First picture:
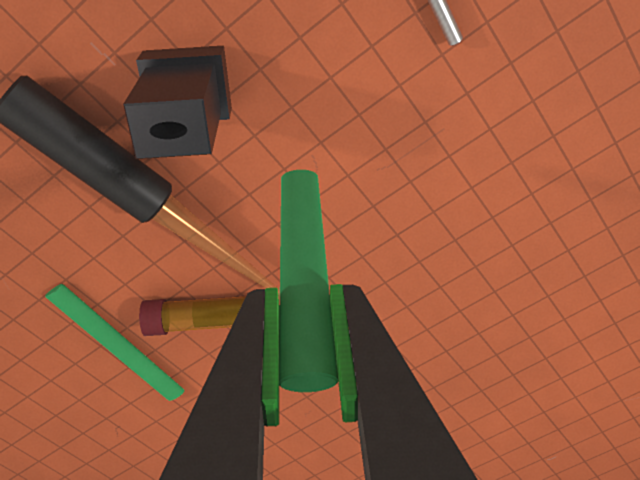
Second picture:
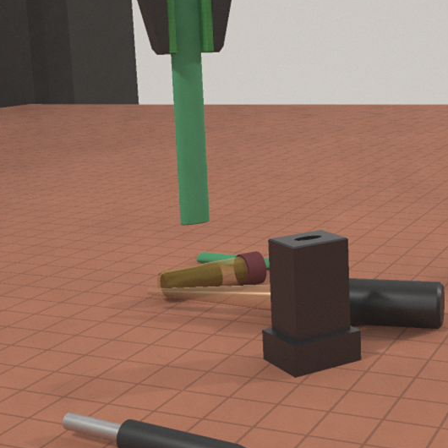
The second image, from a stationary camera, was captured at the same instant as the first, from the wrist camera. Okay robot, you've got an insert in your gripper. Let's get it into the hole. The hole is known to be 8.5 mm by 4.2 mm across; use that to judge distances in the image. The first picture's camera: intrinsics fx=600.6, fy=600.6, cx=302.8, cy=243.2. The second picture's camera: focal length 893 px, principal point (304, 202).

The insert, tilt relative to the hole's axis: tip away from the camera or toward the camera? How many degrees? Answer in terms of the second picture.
0°

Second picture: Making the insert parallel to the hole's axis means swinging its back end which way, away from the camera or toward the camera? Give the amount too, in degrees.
0°

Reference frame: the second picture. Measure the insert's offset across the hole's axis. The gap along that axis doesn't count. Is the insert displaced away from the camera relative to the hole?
No

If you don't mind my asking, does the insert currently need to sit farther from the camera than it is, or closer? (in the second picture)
farther
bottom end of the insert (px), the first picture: (299, 176)
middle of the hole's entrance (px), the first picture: (168, 130)
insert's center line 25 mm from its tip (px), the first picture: (302, 238)
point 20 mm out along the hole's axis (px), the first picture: (152, 170)
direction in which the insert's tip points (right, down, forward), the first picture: [-0.03, -0.55, 0.83]
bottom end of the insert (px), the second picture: (195, 223)
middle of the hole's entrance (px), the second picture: (307, 237)
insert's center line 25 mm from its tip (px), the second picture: (190, 128)
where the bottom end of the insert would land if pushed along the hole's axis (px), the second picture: (196, 247)
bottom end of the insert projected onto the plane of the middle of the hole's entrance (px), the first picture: (298, 163)
